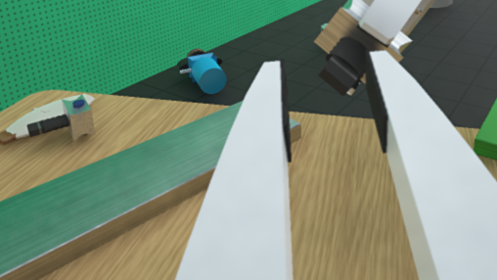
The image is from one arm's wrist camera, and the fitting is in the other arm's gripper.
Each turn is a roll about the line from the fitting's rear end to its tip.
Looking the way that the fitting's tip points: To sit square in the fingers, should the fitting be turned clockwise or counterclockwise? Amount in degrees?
5° clockwise
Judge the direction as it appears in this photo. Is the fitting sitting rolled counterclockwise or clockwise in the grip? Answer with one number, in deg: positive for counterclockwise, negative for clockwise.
-5
